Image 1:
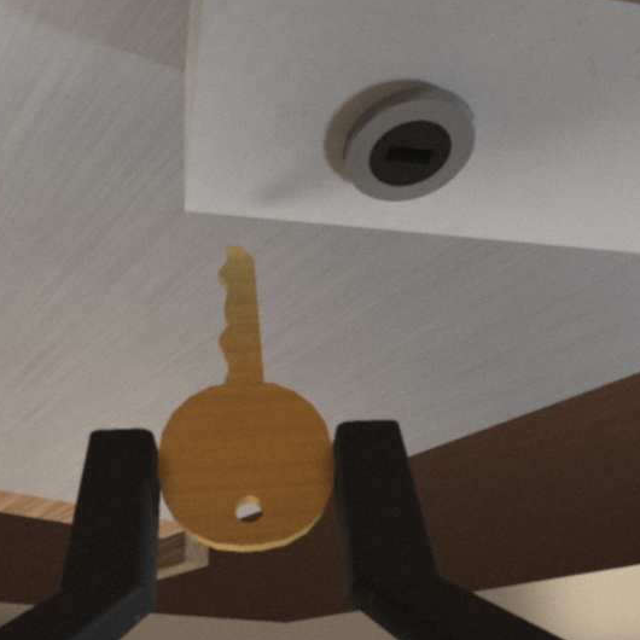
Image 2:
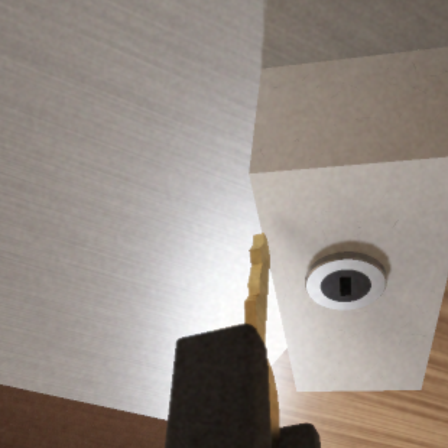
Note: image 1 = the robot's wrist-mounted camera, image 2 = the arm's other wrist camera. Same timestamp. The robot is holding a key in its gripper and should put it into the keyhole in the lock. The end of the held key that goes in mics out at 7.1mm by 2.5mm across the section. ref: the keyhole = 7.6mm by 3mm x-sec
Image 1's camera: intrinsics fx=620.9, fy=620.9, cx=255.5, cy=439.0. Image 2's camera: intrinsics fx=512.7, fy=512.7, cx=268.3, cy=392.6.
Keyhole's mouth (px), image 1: (409, 155)
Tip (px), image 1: (232, 250)
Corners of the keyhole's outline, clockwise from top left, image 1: (390, 145), (435, 150), (427, 165), (383, 160)
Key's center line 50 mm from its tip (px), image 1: (250, 527)
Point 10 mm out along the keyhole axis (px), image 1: (418, 202)
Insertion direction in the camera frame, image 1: [-0.04, -0.92, 0.39]
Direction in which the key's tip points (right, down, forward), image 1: [-0.06, -0.91, 0.40]
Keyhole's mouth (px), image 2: (345, 286)
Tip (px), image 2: (260, 237)
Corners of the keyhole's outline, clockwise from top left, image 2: (339, 277), (351, 276), (351, 295), (340, 295)
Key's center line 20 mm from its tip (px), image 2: (255, 315)
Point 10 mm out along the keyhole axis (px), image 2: (345, 318)
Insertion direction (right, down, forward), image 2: [0.06, -0.89, 0.46]
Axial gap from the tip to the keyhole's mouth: 7.4 mm
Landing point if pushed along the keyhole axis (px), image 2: (262, 211)
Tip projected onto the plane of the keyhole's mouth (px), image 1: (231, 217)

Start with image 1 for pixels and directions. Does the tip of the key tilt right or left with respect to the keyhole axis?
Left

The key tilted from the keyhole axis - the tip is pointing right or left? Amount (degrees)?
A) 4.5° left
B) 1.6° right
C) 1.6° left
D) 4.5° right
C

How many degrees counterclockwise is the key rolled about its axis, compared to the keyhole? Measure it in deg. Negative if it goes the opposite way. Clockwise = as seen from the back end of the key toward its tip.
9.6

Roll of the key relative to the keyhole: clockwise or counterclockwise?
Counterclockwise

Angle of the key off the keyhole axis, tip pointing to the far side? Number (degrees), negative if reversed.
0.4

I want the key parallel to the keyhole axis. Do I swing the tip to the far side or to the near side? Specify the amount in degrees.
Near side, 0.4°

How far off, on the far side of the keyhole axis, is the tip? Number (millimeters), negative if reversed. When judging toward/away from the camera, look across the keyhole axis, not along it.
7.7

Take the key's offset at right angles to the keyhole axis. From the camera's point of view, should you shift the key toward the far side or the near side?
The near side

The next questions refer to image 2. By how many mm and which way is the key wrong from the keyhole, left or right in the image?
20.3 mm left
